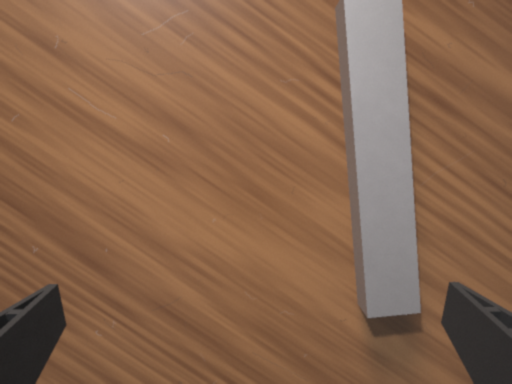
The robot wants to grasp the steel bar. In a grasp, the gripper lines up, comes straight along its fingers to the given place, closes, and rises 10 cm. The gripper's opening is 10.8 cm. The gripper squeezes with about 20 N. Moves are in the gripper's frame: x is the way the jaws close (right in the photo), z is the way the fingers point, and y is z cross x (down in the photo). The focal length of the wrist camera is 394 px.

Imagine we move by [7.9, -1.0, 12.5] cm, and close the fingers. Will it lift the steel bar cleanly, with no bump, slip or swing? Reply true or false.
true
